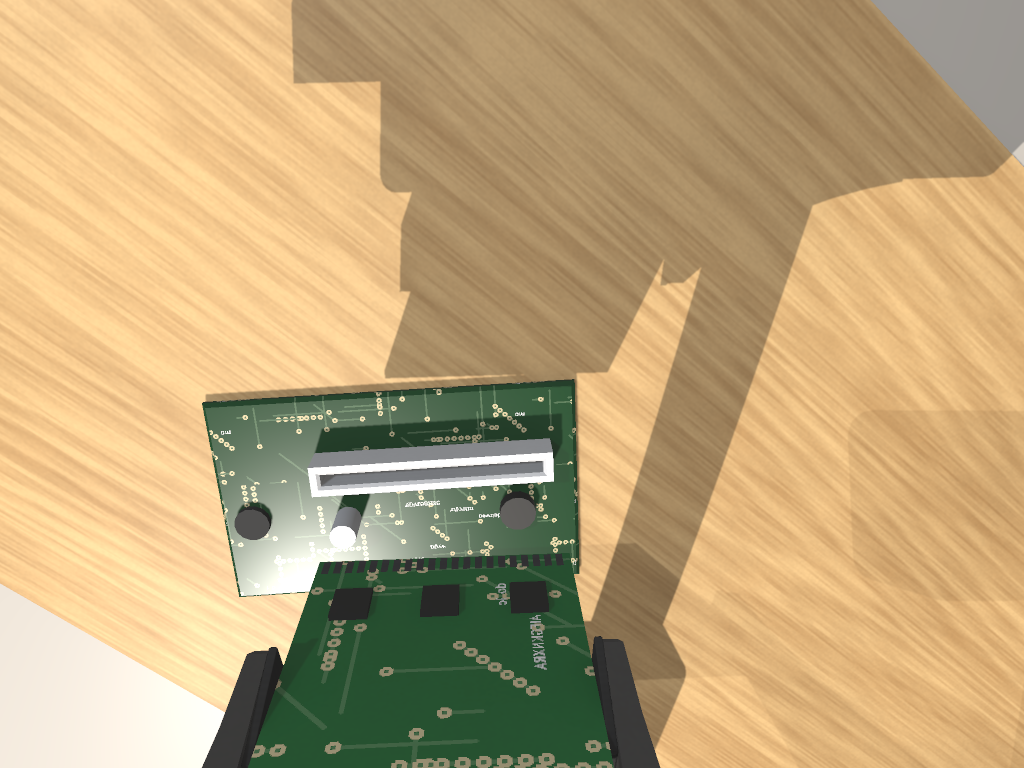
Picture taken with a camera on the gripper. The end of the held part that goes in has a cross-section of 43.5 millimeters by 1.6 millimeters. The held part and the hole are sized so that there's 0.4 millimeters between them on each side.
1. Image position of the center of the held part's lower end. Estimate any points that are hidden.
x=445, y=560

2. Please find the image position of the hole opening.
x=432, y=474

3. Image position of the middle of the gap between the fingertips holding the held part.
x=439, y=660

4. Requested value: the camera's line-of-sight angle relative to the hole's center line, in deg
26°

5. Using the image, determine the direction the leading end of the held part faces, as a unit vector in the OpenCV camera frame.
[-0.05, -0.32, 0.94]

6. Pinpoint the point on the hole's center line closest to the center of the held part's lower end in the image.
x=425, y=529

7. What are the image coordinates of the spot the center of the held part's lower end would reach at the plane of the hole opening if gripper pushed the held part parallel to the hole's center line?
x=449, y=502

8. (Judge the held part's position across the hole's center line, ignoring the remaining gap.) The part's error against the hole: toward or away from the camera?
Away

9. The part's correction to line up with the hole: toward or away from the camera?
Toward

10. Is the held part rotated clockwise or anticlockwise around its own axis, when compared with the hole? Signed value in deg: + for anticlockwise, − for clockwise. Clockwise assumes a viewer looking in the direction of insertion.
-2

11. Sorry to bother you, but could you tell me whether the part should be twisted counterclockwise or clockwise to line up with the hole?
Counterclockwise

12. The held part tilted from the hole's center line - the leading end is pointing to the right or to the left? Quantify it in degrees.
0°
